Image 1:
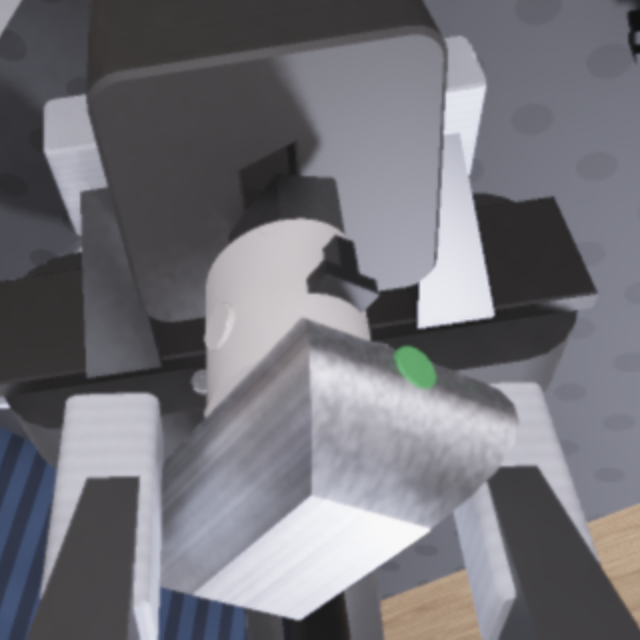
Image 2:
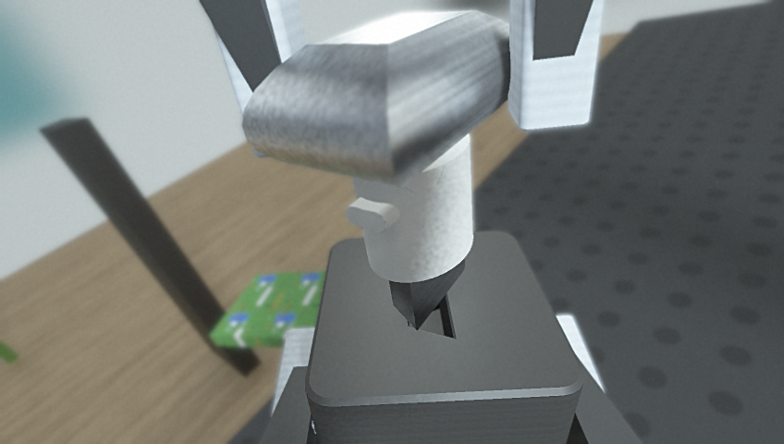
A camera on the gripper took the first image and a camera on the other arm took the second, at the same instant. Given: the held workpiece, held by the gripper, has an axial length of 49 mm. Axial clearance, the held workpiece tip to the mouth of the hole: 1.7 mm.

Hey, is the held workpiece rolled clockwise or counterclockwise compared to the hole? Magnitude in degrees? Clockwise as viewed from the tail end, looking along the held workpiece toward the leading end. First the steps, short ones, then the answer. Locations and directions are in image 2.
Across its leading end, its midline runs from (412, 288) to (442, 298)
Matched to the hole, that would run from (409, 295) to (444, 291)
So it's rolled about 36° clockwise
So: 36 deg clockwise
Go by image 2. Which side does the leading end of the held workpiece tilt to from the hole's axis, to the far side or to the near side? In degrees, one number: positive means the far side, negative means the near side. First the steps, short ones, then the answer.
If it were straight, the held workpiece would be seen about 49° from end-on
It's seen about 48° from end-on
Its tail end leans 49 - 48 = 1° to the near side, so its leading end points to the far side
So: 1
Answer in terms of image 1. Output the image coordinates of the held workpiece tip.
(274, 212)
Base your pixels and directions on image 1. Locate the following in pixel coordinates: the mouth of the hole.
(272, 203)
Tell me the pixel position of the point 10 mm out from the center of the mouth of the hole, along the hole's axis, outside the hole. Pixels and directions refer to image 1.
(283, 254)
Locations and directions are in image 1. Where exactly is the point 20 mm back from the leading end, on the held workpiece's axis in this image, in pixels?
(284, 327)
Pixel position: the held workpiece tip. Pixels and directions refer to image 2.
(426, 293)
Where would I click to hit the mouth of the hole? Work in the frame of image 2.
(427, 299)
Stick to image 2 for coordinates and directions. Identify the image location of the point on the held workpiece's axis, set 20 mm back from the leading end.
(417, 206)
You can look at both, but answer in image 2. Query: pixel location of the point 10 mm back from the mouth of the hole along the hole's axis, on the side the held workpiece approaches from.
(426, 259)
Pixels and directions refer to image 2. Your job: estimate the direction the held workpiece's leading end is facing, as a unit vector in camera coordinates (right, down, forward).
[0.13, 0.84, 0.53]
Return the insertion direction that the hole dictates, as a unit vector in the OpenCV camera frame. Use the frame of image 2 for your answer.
[0.05, 0.85, 0.52]
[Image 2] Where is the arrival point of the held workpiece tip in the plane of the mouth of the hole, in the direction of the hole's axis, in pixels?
(426, 299)
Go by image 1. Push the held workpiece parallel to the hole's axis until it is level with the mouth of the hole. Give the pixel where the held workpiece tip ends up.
(272, 203)
